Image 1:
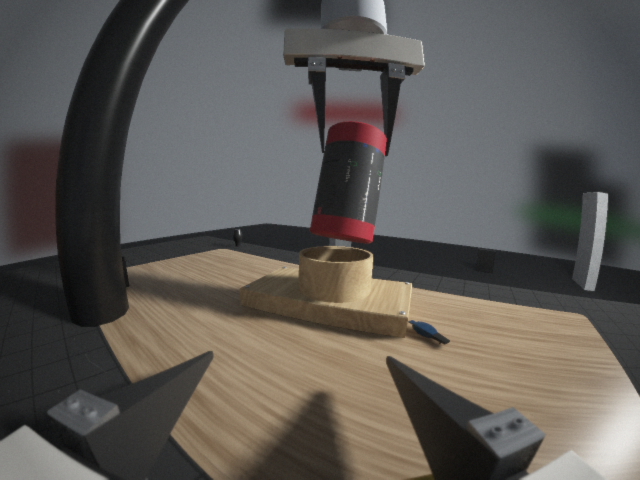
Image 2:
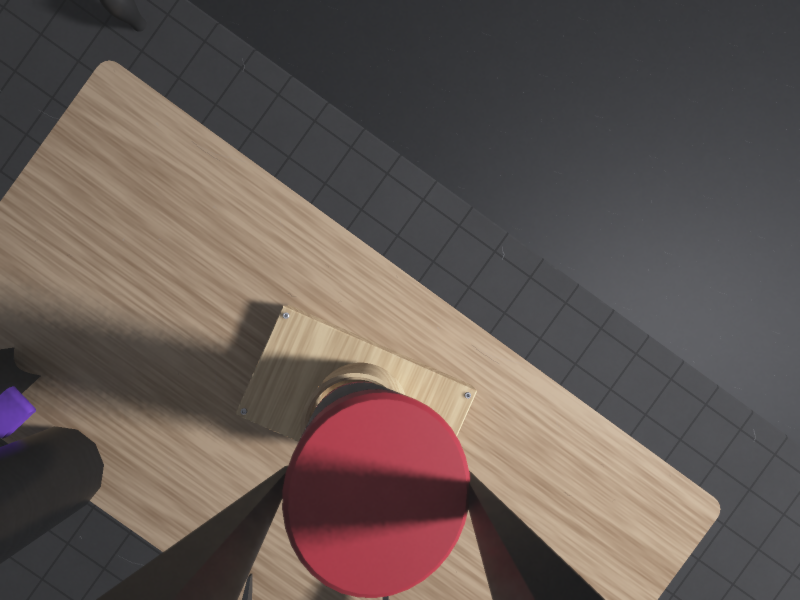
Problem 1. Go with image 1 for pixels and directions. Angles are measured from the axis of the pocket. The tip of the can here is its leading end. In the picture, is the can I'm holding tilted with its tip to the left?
Yes

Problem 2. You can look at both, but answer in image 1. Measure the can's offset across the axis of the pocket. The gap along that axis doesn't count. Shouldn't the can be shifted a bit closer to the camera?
Yes

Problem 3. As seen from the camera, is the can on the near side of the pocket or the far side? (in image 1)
far

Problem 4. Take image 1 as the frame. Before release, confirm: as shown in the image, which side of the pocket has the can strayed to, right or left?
Right

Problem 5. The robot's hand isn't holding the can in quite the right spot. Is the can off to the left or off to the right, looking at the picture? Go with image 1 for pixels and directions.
It's off to the right.

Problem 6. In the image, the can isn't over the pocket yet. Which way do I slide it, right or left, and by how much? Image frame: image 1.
Left, 4 mm

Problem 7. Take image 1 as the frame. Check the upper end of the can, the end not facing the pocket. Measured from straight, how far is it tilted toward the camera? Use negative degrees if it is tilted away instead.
-13°

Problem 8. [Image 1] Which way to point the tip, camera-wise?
Away from the camera.

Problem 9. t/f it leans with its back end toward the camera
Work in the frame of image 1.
false
